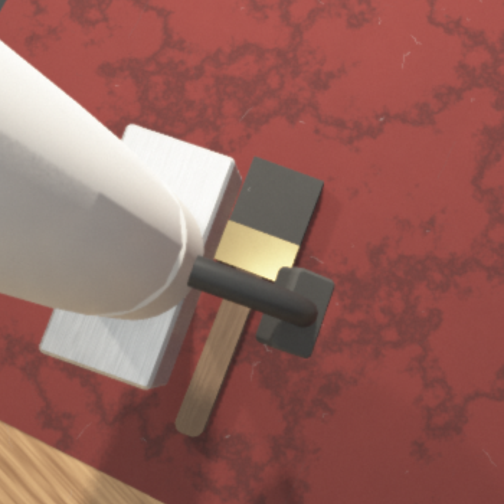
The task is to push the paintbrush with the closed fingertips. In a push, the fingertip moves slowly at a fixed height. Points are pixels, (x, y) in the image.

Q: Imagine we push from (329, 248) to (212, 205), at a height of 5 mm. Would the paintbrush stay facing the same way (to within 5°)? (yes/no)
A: no
